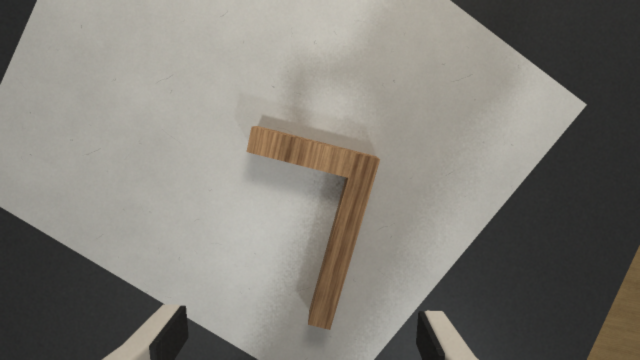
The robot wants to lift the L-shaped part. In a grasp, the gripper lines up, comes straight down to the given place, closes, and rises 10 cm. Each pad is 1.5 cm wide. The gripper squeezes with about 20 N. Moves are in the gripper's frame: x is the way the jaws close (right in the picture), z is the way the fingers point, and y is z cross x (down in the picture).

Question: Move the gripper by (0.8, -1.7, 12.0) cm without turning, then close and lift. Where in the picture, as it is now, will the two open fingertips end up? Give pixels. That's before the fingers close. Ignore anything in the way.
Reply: (264, 204) and (385, 206)

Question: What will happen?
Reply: The fingers miss it, and close on air.
